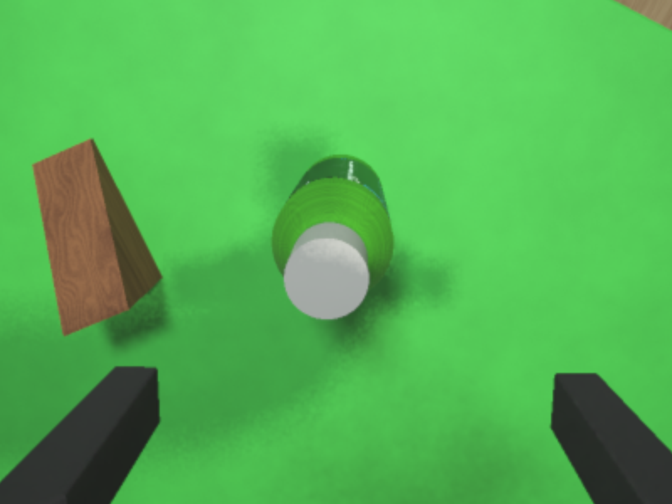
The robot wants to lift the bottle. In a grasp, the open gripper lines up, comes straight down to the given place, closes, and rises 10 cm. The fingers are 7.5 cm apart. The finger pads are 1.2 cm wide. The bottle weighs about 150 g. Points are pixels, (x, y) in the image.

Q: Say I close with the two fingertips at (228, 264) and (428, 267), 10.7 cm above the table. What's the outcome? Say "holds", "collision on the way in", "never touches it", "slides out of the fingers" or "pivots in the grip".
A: holds
